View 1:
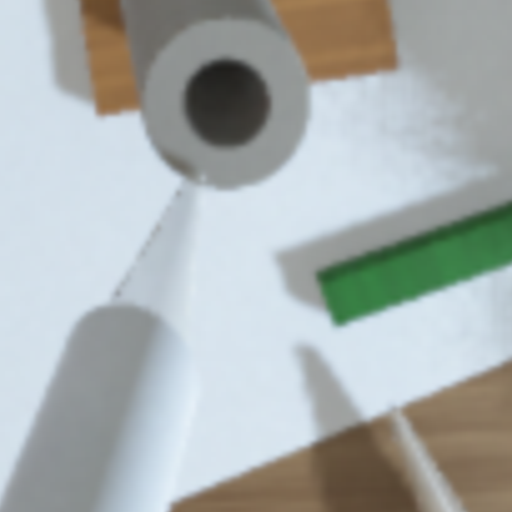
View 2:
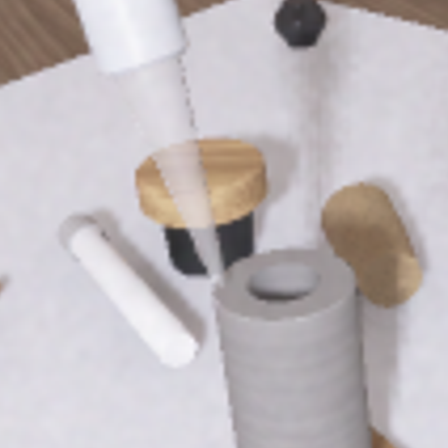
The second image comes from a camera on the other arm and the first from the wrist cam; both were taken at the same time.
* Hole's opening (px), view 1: [226, 103]
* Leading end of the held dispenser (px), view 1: [196, 176]
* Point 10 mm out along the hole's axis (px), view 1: [236, 134]
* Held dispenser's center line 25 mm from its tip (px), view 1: [158, 289]
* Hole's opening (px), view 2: [283, 282]
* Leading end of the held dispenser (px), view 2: [220, 282]
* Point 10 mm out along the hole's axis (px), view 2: [277, 229]
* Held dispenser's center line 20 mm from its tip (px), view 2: [182, 170]
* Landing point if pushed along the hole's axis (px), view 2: [220, 285]
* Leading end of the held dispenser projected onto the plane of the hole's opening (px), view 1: [196, 174]
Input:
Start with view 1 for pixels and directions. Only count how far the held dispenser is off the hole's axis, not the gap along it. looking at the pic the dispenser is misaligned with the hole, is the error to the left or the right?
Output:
to the left
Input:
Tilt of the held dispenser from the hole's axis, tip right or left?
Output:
Right
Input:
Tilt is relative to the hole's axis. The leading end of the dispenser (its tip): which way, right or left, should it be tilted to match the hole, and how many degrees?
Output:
Left, 19°
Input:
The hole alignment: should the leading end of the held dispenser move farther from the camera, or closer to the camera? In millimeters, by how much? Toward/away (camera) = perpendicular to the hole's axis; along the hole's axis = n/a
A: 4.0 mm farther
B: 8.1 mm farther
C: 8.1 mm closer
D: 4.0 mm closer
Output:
C
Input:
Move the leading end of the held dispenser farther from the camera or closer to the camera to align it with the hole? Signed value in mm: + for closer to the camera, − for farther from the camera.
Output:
8.1
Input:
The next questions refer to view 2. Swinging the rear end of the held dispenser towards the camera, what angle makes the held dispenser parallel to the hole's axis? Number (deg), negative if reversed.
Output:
16
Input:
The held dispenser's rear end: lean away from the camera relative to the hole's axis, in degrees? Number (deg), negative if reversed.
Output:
16
